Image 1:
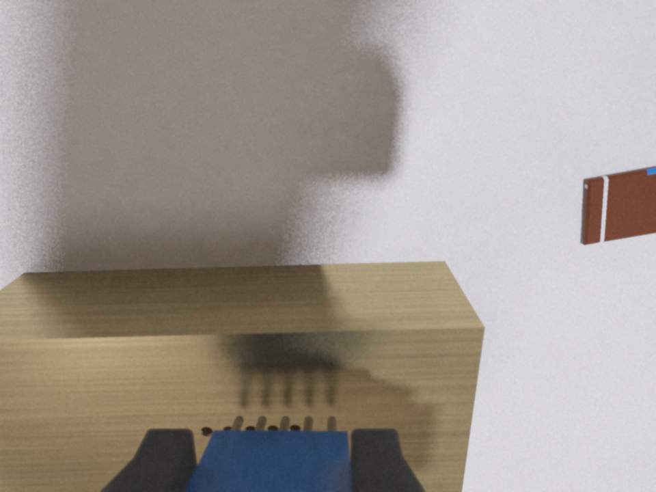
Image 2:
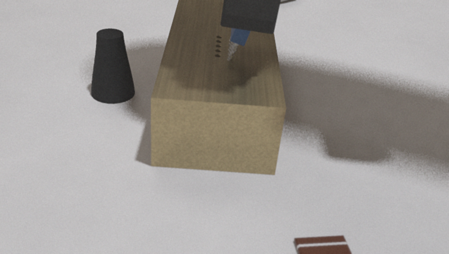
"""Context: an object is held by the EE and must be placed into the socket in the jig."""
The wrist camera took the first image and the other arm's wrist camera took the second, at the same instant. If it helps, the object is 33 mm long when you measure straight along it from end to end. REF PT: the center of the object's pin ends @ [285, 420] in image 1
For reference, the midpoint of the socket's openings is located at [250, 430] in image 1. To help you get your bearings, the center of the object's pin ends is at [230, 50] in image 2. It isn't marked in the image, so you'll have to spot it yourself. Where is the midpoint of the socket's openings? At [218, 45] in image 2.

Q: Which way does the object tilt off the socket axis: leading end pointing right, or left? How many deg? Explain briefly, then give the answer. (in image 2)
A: Leading end at [230, 50]
10 mm back along its center line: [238, 30]
If it were straight, that would be at [232, 28]
The difference has a component of 6.5 px right
At about 2.35 px/mm, that's 6.5 / 2.35 = 2.8 mm
Its tail end leans asin(2.8 / 10) = 16° that way, so its leading end points left
=> Left, 16°
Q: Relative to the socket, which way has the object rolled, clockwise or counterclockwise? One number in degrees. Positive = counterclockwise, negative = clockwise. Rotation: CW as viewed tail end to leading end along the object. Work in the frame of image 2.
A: -2
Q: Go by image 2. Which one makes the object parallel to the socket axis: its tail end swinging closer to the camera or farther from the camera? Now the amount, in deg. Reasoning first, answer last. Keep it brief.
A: Leading end at [230, 50]
10 mm back along its center line: [238, 30]
If it were straight, that would be at [232, 28]
The difference has a component of 0.1 px farther from the camera
At about 0.91 px/mm, that's 0.1 / 0.91 = 0.1 mm
Its tail end leans asin(0.1 / 10) = 1° that way, so its leading end points closer to the camera
=> Closer, 1°
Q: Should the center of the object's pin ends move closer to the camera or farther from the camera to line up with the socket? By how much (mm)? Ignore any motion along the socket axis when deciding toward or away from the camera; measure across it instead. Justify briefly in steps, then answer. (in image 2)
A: Image 2: leading end at [230, 50], socket at [218, 45]
Image 1: leading end at [285, 420], socket at [250, 430]
Let g be the gap along the axis, d the offset away from image 2's camera, and s the offset to the right in image 2
s ≈ 5.3 mm
In image 2 it looks -1.4 mm out along the axis: 0.91 g + 0.41 d - 0.01 s = -1.4
In image 1 it looks 7.0 mm across the axis (right is positive): -0.98 d - 0.22 s = 7.0
Solving: g = 2.3 mm, d = -8.3 mm
=> Farther, 8.3 mm
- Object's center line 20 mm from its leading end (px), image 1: [274, 480]
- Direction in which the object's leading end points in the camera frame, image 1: [0.01, -0.13, 0.99]
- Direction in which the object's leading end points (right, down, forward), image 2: [-0.35, 0.78, 0.52]
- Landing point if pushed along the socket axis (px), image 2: [229, 54]
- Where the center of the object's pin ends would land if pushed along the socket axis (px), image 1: [286, 412]
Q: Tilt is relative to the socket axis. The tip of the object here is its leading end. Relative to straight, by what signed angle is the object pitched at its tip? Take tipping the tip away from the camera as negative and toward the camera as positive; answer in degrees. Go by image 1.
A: -16°
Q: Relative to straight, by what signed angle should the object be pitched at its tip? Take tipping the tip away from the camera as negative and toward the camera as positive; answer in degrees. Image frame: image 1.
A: +16°
